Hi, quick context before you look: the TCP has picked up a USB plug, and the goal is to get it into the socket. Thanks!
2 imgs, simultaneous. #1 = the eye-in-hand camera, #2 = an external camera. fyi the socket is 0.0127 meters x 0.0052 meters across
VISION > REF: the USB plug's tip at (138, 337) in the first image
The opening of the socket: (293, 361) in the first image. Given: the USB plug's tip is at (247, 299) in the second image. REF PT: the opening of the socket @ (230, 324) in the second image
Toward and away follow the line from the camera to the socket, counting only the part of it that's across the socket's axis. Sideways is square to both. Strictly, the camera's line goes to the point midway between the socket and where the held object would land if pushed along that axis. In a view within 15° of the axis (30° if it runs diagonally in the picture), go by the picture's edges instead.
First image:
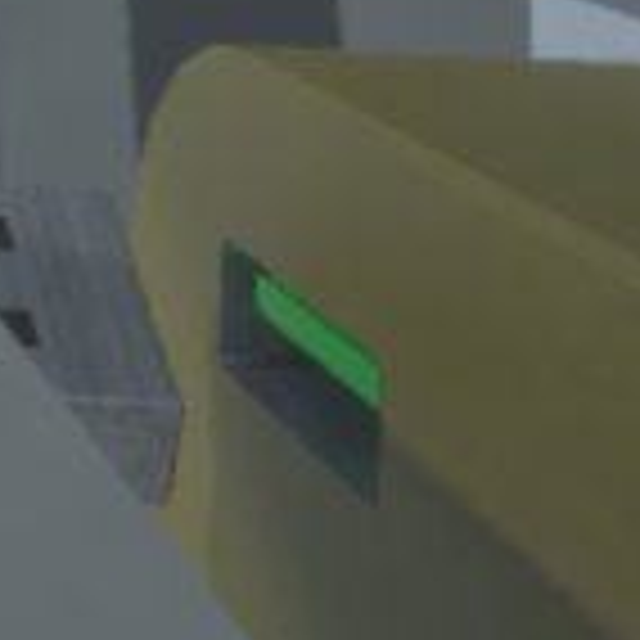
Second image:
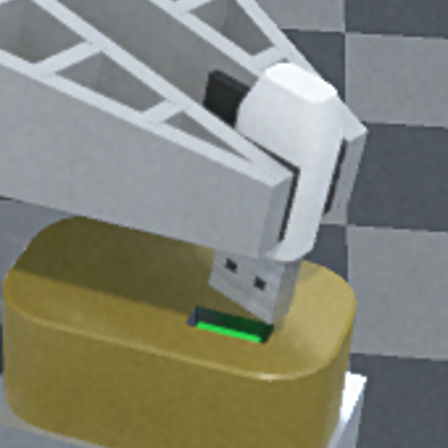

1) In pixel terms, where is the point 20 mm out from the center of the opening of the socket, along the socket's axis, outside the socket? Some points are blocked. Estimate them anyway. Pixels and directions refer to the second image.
(240, 211)

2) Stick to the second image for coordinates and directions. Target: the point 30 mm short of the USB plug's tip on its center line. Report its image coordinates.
(289, 126)

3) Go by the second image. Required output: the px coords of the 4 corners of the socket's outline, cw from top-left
(195, 305), (276, 324), (266, 344), (184, 324)

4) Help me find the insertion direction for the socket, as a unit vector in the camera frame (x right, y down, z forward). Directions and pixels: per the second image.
[-0.01, 0.77, 0.64]

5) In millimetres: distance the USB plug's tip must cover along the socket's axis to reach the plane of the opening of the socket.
5.2 mm

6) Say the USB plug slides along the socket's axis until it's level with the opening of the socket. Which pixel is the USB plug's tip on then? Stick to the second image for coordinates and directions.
(245, 328)

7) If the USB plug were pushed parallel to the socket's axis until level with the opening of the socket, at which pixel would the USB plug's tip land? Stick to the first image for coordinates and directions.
(266, 339)

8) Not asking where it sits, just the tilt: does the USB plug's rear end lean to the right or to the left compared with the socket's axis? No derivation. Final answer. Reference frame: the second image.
right

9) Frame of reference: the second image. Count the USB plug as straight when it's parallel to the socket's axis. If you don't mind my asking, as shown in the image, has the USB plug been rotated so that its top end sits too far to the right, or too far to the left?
Its top end sits 7° too far to the right.

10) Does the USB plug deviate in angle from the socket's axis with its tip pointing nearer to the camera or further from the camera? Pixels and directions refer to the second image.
further

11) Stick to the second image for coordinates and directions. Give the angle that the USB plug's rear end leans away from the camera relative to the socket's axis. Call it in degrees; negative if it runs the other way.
-2

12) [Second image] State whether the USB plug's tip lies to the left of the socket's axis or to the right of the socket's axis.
right

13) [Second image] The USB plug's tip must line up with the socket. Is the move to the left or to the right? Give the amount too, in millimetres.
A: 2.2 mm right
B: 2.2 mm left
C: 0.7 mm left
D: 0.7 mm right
B

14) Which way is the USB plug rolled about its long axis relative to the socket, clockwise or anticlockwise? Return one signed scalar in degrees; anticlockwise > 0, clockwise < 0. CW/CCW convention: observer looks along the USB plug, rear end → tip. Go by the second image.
-21

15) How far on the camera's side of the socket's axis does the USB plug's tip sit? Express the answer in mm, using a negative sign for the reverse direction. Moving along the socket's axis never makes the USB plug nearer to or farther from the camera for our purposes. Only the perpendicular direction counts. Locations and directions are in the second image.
+0.5

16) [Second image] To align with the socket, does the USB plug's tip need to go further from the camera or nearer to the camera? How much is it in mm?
further, 0.5 mm
